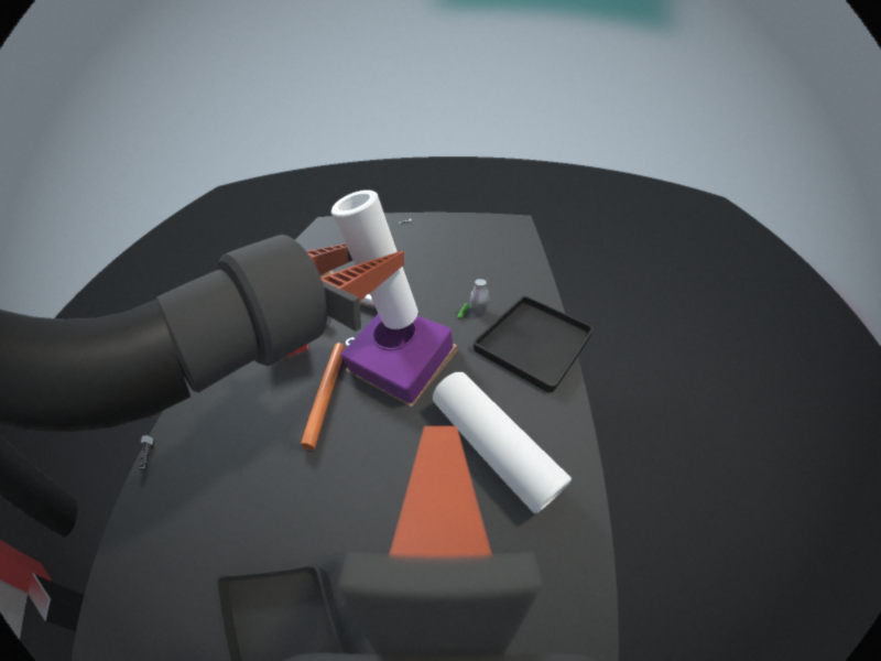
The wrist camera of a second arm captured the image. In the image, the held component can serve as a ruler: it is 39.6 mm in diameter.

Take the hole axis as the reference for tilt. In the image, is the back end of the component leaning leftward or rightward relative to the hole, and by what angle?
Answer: Leftward, 5.6°

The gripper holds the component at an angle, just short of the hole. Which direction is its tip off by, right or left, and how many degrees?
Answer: Right, 5.6 degrees

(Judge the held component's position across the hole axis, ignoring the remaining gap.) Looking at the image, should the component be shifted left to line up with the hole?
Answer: Yes

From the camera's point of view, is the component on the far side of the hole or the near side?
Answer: The far side

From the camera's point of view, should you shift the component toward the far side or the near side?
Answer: The near side

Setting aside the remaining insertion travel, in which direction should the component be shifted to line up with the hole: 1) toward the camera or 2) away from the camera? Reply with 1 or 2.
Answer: 1
